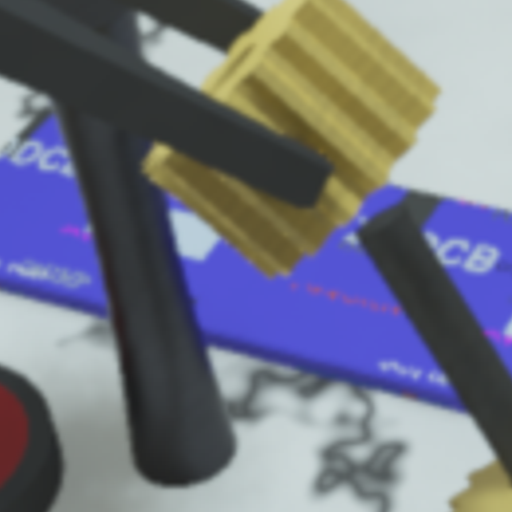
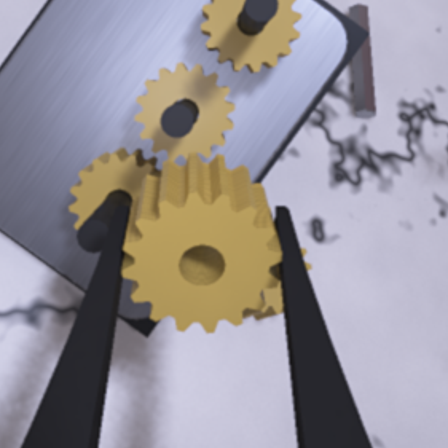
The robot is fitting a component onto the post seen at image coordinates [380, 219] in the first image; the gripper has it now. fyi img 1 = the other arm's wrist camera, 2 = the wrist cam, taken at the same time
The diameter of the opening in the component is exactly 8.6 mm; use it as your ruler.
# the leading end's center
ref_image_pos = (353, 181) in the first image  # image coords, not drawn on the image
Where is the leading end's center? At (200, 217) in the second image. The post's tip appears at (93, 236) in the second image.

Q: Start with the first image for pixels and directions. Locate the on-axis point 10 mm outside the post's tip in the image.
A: (339, 155)

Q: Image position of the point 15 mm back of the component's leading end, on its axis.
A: (256, 94)

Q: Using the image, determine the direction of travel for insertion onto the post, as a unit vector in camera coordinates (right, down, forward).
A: [0.51, 0.80, 0.31]

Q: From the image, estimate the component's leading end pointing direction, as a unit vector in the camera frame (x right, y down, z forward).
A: [0.72, 0.64, 0.26]

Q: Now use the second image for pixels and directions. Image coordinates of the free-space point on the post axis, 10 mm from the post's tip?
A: (85, 247)

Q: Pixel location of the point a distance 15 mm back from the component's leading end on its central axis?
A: (201, 254)

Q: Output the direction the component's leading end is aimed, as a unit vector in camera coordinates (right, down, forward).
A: [-0.02, -0.29, 0.96]

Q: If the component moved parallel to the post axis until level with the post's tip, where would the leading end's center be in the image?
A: (201, 205)

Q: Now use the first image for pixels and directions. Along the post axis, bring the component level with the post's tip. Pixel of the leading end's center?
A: (409, 270)

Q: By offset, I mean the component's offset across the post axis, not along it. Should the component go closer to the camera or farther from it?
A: Farther

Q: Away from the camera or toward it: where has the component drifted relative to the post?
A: Toward it

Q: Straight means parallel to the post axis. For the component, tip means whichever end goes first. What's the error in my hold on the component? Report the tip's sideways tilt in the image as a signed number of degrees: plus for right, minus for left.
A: 16°

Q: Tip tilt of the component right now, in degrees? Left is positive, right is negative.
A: -16°
